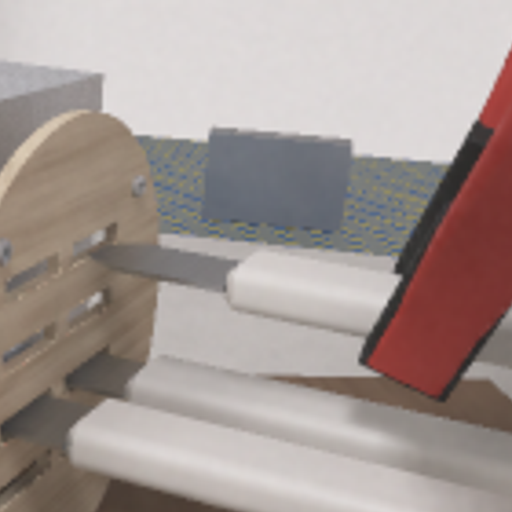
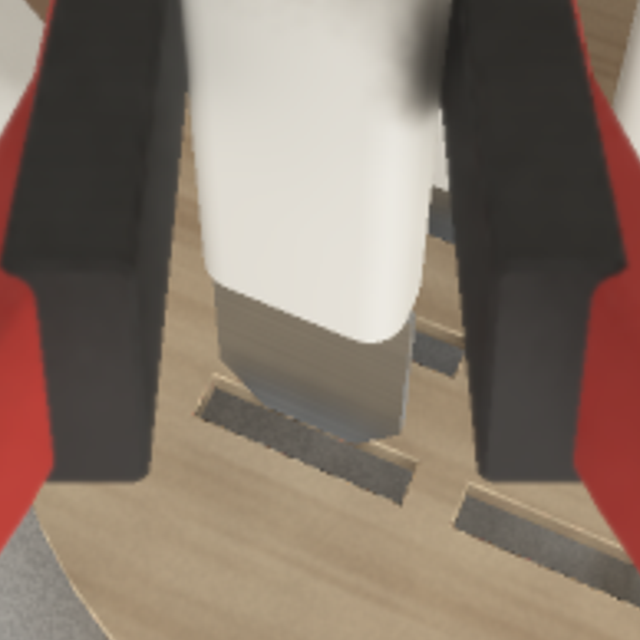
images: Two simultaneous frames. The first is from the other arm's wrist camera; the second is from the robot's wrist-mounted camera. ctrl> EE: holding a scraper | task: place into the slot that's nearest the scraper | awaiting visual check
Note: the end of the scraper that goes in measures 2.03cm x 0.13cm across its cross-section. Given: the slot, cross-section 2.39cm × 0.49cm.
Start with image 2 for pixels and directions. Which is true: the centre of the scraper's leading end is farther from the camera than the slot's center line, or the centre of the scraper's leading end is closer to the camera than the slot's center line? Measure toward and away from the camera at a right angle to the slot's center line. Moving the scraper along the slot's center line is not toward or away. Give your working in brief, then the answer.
Image 2: tip at (310, 422), slot at (305, 437)
Image 1: tip at (98, 250), slot at (95, 243)
Let g be the gap along the axis, d the offset away from image 2's camera, and s the offset to the right in image 2
s ≈ 0.6 mm
In image 2 it looks 1.5 mm out along the axis: 0.38 g + 0.92 d = 1.5
In image 1 it looks 0.9 mm out along the axis: 0.92 g + 0.26 d - 0.29 s = 0.9
Solving: g = 0.8 mm, d = 1.3 mm
=> Farther
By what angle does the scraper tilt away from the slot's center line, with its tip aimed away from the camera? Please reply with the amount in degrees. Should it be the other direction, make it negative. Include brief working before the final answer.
Tip at (310, 422)
50 mm back along its center line: (312, 182)
If it were straight, that would be at (310, 182)
The difference has a component of 0.4 px farther from the camera
At about 10.29 px/mm, that's 0.4 / 10.29 = 0.0 mm
Its back end leans asin(0.0 / 50) = 0° that way
=> 0
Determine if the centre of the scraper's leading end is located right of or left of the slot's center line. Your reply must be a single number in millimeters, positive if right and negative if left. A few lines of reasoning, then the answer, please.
Tip at (310, 422), slot at (305, 437)
Gap along the axis ≈ 0.7 mm
Pushed straight in, it lands at (310, 425)
Its miss has a component of 5.7 px right
Scale that way ≈ 9.36 px/mm
Offset = 5.7 / 9.36 = 0.6 mm
=> +0.6
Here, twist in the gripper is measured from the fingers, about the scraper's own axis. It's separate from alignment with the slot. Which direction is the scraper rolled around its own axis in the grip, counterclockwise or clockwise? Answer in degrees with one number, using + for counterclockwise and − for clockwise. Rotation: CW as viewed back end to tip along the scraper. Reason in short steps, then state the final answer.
Across its tip, its midline runs from (266, 403) to (355, 441)
Square in the fingers, that would run from (262, 422) to (359, 422)
So it's rolled about 24° clockwise
=> -24
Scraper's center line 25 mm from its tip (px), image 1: (203, 271)
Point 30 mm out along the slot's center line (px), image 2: (304, 309)
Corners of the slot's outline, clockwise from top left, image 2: (214, 375), (417, 461), (400, 503), (194, 414)
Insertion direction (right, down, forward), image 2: [0.00, 0.63, 0.78]
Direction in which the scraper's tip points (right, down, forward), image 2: [0.00, 0.63, 0.78]
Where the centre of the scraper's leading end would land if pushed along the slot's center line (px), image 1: (95, 249)
